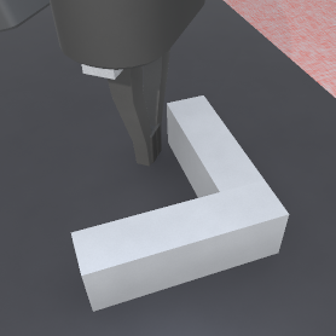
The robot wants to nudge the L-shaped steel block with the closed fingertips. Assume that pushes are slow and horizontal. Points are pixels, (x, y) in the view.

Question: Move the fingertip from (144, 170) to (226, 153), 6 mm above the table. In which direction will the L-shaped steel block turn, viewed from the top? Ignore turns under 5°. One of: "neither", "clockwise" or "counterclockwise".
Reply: clockwise
